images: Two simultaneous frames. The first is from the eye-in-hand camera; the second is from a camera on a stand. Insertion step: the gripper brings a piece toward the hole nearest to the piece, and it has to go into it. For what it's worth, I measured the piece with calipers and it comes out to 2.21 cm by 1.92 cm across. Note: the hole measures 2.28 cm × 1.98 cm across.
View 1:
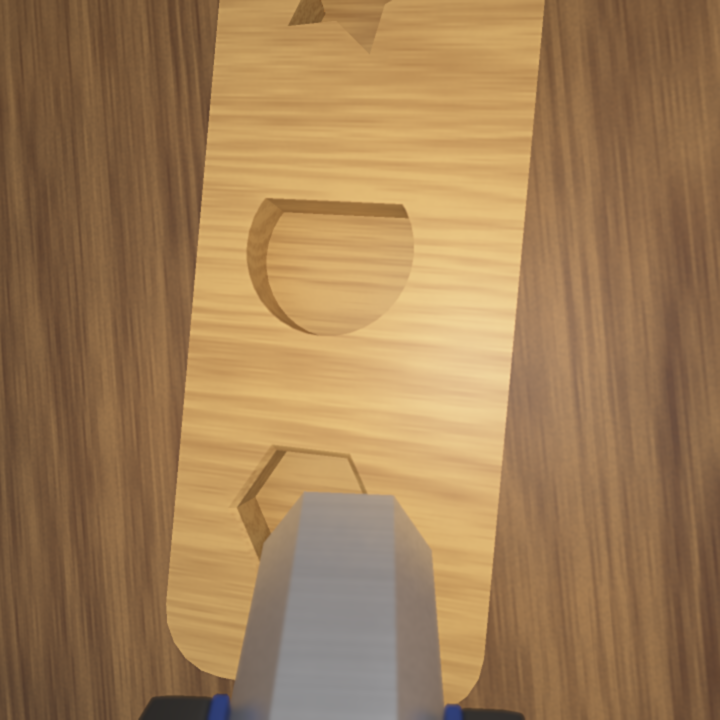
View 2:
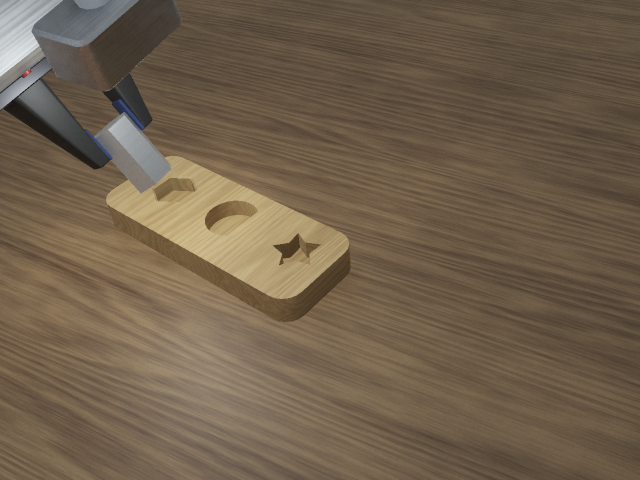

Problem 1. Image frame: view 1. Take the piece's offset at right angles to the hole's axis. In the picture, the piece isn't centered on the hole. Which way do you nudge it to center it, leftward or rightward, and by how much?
Leftward, 10 mm
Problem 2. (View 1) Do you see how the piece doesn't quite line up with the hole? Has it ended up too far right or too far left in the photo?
It's ended up too far right.
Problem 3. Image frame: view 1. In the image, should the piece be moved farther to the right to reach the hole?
No
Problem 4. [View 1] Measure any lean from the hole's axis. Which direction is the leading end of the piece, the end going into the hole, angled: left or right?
left
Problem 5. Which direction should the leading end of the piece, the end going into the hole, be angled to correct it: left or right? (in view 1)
right
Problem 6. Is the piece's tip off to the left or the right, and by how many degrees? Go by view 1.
The left, 7°
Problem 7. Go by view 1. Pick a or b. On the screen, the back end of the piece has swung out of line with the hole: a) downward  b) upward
a
